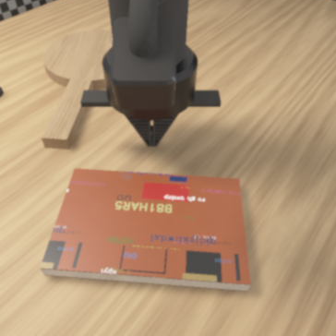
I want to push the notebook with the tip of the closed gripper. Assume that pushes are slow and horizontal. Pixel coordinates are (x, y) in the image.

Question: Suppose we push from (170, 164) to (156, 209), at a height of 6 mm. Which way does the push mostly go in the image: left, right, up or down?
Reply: down

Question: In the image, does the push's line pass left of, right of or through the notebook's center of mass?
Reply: Through it

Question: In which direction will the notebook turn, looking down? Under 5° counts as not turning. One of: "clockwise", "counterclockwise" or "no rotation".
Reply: no rotation
